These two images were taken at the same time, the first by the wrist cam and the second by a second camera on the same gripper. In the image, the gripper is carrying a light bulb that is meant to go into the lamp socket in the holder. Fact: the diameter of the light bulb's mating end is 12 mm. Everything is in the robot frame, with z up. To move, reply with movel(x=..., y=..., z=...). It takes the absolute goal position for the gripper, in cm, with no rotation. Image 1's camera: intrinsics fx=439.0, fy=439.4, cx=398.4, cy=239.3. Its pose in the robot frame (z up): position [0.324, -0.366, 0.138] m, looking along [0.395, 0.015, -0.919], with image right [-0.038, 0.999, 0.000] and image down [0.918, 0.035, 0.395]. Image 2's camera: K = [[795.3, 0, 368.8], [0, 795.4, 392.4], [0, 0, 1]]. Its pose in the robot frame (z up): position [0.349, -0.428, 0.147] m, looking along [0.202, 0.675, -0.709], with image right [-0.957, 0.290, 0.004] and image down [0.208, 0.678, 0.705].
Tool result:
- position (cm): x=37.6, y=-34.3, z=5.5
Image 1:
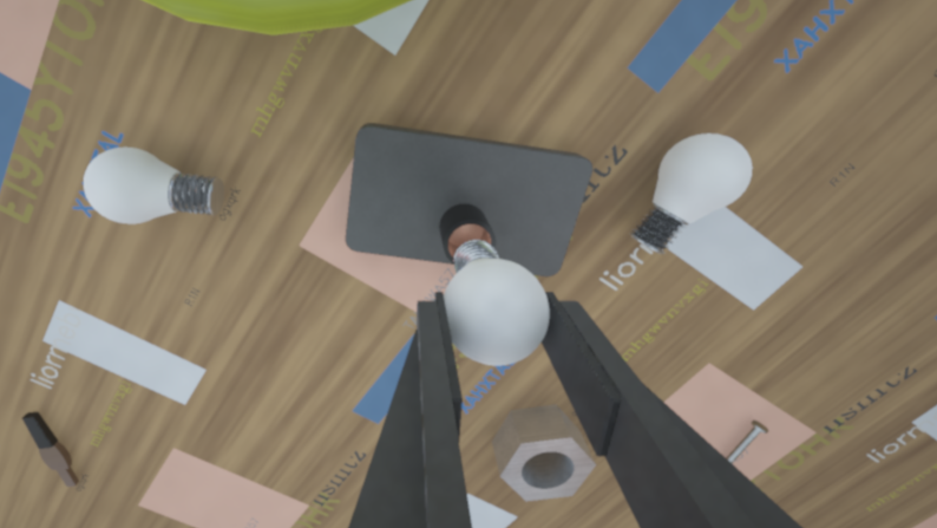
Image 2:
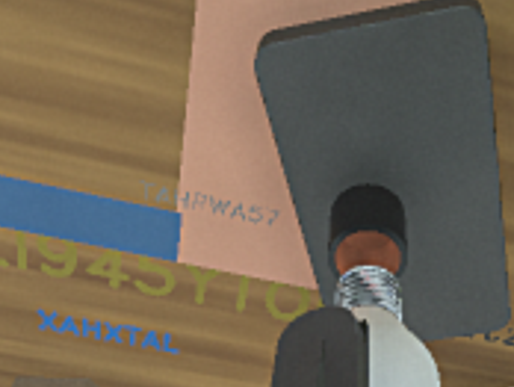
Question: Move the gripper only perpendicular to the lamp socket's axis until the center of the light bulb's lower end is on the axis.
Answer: movel(x=37.6, y=-34.3, z=5.5)

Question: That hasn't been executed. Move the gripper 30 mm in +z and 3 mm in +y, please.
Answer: movel(x=37.6, y=-34.0, z=8.5)
